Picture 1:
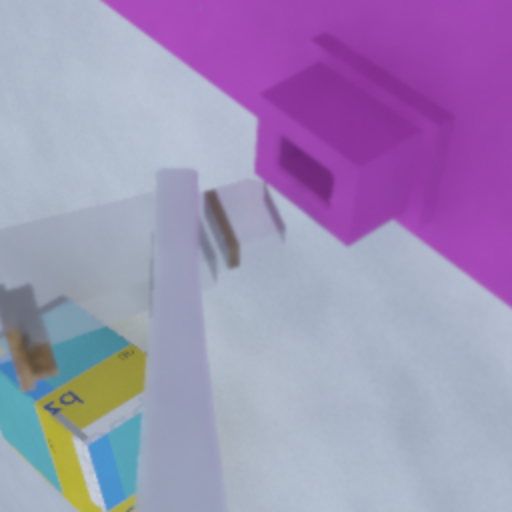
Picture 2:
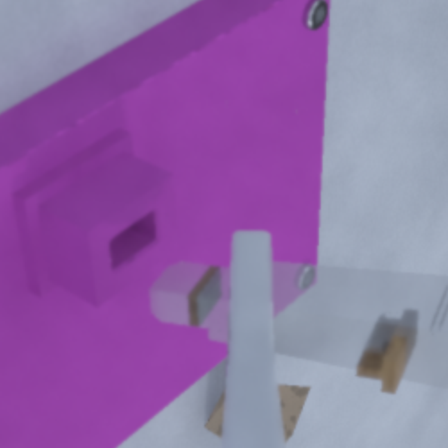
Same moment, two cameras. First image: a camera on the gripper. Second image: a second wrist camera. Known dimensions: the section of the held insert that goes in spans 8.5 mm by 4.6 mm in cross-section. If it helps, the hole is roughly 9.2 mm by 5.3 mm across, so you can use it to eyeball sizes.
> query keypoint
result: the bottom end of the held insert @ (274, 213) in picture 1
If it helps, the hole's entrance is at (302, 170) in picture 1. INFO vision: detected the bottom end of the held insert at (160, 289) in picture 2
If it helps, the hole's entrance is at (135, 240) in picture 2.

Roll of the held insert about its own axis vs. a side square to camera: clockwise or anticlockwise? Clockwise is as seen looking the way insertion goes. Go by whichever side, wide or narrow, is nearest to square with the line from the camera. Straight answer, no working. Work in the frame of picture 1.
anticlockwise

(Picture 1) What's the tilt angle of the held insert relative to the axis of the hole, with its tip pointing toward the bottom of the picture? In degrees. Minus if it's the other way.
14

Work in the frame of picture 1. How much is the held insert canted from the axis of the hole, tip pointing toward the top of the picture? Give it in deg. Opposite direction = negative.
-14

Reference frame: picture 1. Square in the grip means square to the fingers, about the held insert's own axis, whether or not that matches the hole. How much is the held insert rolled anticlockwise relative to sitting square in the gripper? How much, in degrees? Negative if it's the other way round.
-11

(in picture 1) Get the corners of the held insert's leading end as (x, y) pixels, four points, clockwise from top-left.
(264, 181), (285, 227), (284, 244), (263, 200)

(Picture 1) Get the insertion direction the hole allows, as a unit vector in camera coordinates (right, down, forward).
[0.83, -0.47, 0.30]

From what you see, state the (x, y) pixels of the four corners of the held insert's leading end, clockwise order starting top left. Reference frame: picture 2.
(169, 265), (170, 289), (151, 313), (149, 289)

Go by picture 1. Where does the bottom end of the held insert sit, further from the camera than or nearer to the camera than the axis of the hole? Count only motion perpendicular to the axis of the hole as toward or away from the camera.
nearer

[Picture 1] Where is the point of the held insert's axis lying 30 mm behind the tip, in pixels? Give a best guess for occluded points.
(25, 287)

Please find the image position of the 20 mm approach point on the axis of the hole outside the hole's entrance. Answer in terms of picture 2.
(248, 298)

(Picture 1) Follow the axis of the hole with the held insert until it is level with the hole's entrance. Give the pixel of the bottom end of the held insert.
(329, 180)

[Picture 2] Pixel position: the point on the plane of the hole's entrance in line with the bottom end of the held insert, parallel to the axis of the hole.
(114, 265)

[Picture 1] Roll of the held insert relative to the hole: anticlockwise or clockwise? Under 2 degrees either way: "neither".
clockwise

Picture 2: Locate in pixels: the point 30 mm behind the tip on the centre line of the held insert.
(385, 321)

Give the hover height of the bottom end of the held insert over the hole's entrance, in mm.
9 mm

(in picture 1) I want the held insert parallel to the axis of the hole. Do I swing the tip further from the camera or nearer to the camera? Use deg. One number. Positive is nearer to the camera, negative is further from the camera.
-16

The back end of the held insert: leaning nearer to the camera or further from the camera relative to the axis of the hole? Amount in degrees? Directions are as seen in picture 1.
further, 16 degrees

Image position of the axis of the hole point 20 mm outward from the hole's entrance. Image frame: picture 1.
(172, 246)

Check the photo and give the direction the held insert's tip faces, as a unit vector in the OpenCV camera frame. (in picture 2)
[-0.90, -0.15, 0.41]

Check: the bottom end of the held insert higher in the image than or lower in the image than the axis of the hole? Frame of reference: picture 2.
lower

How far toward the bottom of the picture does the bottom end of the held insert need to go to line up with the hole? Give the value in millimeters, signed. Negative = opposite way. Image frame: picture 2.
-4
